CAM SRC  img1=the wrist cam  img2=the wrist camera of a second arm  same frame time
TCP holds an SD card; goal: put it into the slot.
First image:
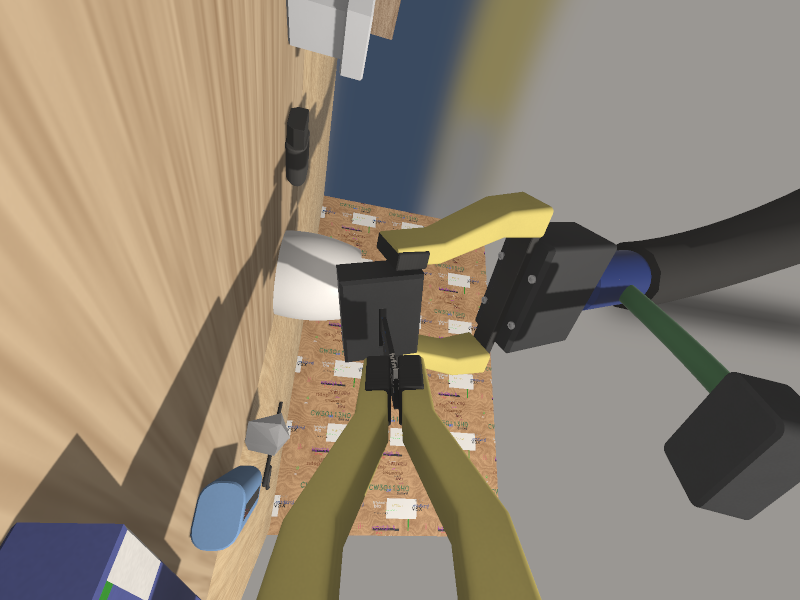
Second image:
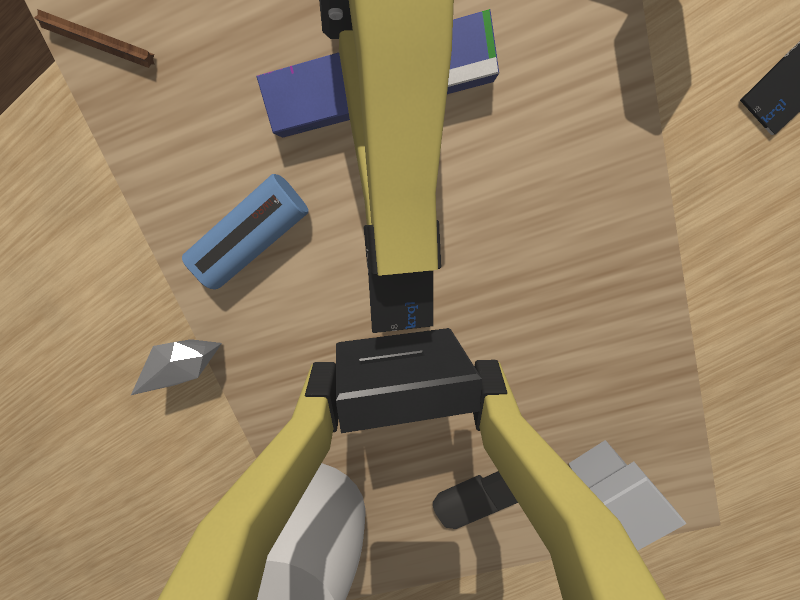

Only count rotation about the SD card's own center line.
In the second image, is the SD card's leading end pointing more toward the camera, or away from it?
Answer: Away
